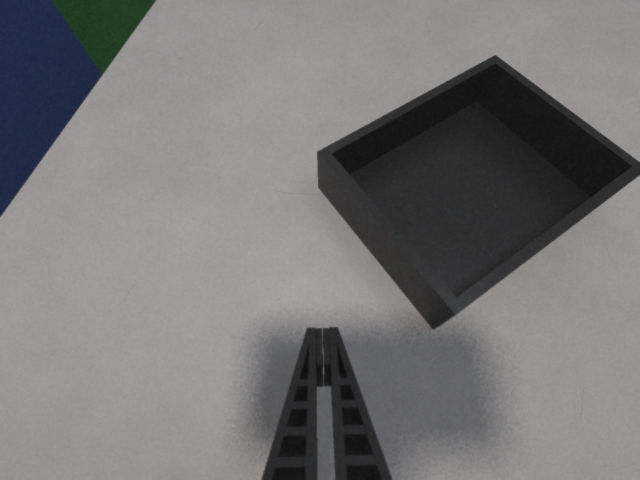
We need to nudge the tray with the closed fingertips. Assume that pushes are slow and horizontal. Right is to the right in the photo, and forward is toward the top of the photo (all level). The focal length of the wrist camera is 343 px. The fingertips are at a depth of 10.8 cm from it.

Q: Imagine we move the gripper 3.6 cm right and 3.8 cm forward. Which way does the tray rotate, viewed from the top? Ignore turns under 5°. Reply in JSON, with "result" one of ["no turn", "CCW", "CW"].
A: {"result": "no turn"}

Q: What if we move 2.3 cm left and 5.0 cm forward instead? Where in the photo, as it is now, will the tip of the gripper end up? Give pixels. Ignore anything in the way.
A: (260, 203)

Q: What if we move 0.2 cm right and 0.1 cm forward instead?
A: (328, 334)

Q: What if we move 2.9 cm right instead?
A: (415, 338)
